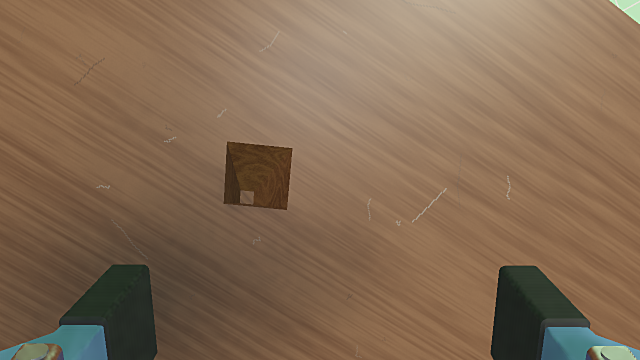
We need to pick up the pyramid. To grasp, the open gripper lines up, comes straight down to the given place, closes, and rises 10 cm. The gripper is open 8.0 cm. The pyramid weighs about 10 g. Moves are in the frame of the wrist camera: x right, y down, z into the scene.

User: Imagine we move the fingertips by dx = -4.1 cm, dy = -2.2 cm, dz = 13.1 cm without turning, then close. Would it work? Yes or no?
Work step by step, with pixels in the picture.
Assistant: Open fingertips: (159, 198) and (319, 198)
Their height above the table: 1.5 cm
Way in: clear.
The fingers overlap it by 2.2 cm from their tips.
Width at the pads: 2.2 cm
Once gripped, the pads press on it about 20° from head-on.
Weight: about 10 g
Center of mass: (254, 182), 0.4 cm horizontally from the middle of where it's gripped
The pads can hold that.
Answer: Yes

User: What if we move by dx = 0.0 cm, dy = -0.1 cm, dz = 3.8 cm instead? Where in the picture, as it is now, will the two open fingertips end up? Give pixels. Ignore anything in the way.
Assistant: (194, 274) and (451, 274)

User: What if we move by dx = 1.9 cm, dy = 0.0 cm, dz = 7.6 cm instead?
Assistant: (268, 258) and (473, 259)
